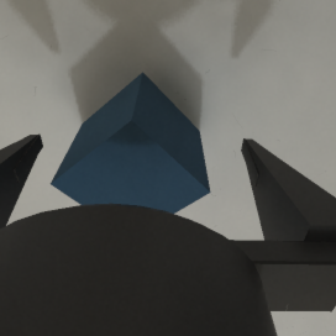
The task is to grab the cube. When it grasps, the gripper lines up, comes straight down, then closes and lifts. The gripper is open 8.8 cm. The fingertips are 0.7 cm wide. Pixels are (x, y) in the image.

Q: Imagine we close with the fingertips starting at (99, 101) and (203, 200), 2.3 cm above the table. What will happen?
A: It's held firmly, and lifts cleanly.
